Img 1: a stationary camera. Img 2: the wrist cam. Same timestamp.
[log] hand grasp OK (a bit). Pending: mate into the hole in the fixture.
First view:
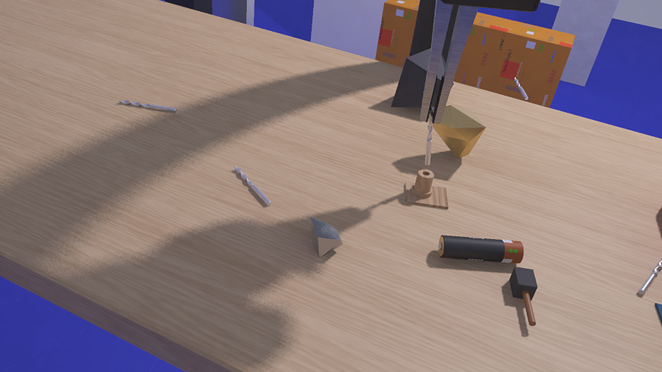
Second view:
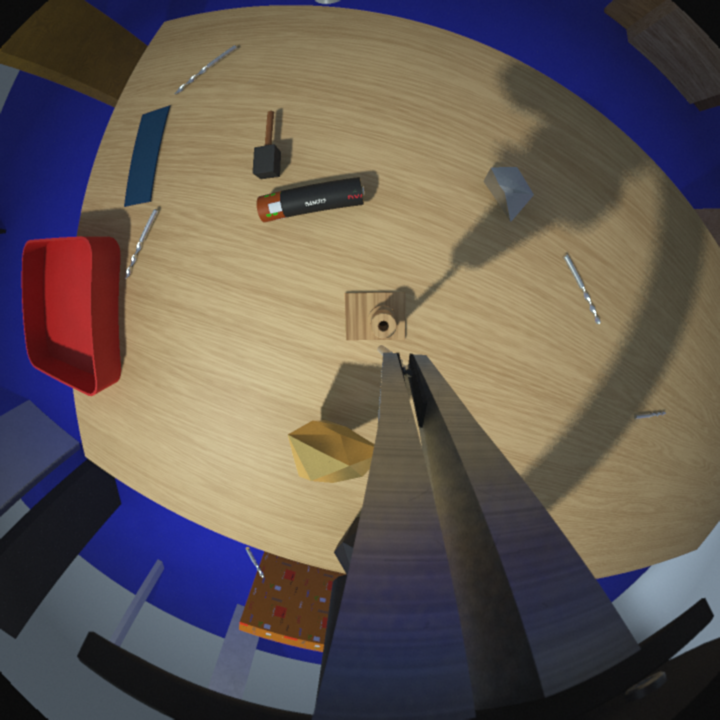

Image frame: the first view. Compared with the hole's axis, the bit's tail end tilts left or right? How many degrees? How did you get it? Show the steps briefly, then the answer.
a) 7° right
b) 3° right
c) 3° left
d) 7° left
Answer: Leading end at (427,164)
50 mm back along its center line: (430,119)
If it were straight, that would be at (439,116)
The difference has a component of 7.3 px left
At about 1.15 px/mm, that's 7.3 / 1.15 = 6.3 mm
Its tail end leans asin(6.3 / 50) = 7° that way, so its leading end points right
So: d
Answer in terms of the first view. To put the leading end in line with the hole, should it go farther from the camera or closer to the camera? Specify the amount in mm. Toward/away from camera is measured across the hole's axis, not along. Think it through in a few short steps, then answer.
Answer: Leading end at (427,164), hole at (426,173)
Gap along the axis ≈ 1.8 mm
Pushed straight in, it lands at (426,165)
Its miss has a component of 7.5 px farther from the camera
Scale that way ≈ 0.56 px/mm
Offset = 7.5 / 0.56 = 13.4 mm
So: 13.4 mm closer
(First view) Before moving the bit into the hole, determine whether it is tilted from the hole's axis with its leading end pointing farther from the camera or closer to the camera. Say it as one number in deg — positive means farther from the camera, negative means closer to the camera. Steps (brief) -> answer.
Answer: If it were straight, the bit would be seen about 59° from end-on
It's seen about 51° from end-on
Its tail end leans 59 - 51 = 8° closer to the camera, so its leading end points farther from the camera
So: +8
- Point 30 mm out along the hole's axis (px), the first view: (433,145)
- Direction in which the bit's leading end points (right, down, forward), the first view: [0.06, 0.75, 0.66]
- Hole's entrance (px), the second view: (383,326)
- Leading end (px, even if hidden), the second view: (381,349)
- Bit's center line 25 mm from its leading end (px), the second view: (389,356)
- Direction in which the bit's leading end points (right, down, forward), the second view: [-0.10, -0.18, 0.98]
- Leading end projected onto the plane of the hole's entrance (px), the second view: (381,348)
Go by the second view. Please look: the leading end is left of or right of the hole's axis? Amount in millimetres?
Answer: 1.2 mm left
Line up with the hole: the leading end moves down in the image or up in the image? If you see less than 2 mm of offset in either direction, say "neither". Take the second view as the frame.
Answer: Up
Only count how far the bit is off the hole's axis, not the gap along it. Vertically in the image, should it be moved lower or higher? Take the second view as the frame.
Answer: Higher
